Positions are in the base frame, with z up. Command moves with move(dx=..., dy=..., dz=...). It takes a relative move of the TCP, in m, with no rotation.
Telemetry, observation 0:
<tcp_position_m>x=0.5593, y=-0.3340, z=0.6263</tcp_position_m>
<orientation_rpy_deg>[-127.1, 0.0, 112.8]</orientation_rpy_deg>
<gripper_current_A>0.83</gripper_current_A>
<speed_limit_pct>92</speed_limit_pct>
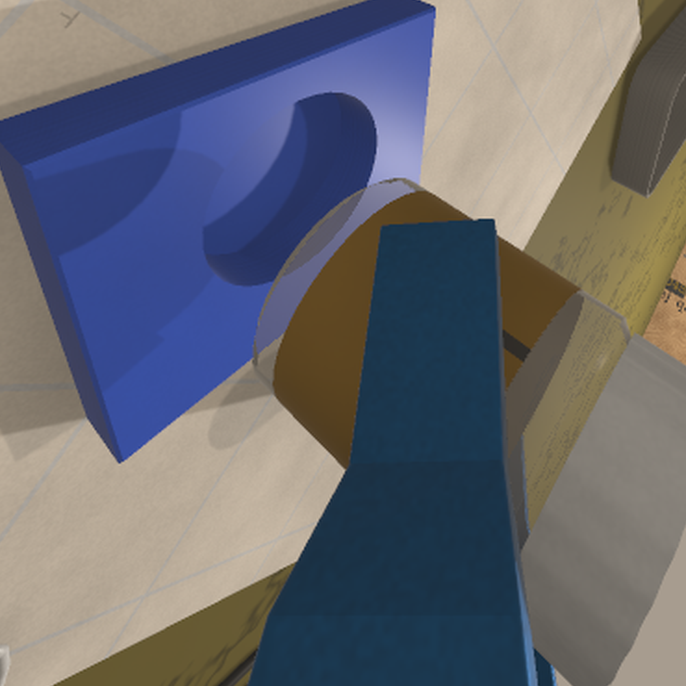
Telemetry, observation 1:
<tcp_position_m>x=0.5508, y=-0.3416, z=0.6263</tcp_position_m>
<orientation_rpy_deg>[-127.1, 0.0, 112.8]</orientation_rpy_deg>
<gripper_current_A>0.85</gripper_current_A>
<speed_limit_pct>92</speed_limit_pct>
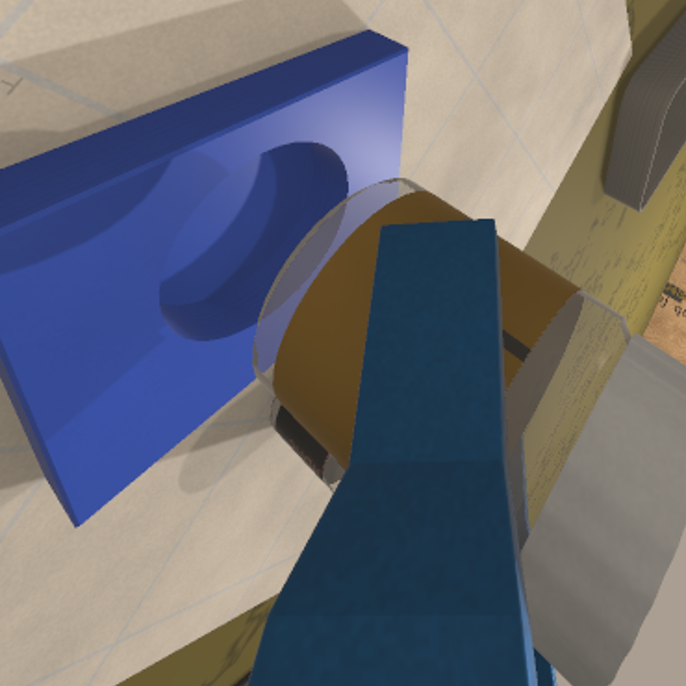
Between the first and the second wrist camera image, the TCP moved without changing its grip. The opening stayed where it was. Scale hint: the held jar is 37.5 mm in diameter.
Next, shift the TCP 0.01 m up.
move(dx=0.0000, dy=0.0000, dz=0.0100)

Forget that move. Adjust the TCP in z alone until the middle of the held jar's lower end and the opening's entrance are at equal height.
move(dx=0.0000, dy=0.0000, dz=-0.0232)
